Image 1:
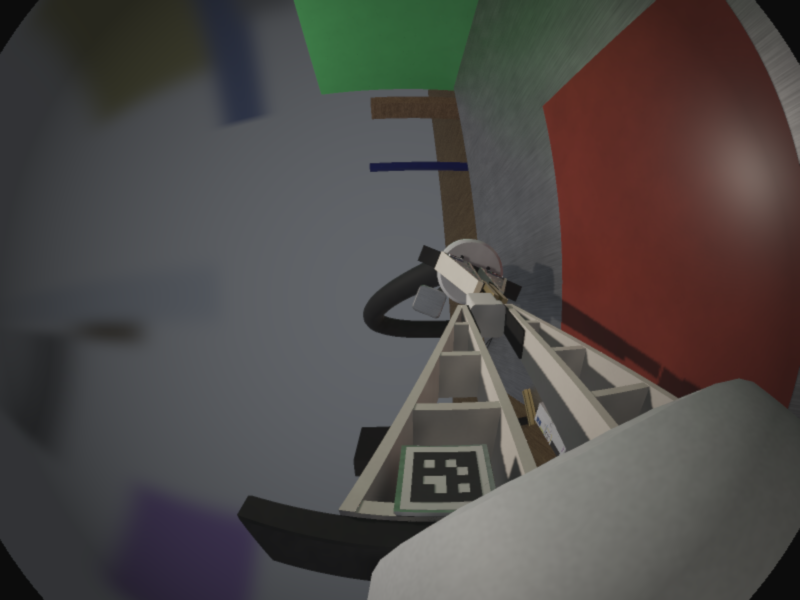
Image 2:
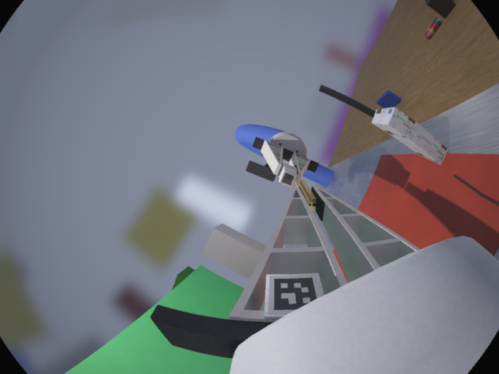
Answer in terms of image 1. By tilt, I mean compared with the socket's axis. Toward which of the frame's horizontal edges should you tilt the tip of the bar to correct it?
Toward the bottom edge
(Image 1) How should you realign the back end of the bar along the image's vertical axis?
Tilt it up
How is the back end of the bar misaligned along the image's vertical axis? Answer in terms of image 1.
Tilted down
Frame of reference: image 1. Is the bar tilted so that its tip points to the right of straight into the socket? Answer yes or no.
no
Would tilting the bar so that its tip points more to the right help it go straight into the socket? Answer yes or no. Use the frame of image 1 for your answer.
yes
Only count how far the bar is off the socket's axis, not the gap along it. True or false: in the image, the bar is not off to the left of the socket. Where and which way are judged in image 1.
True
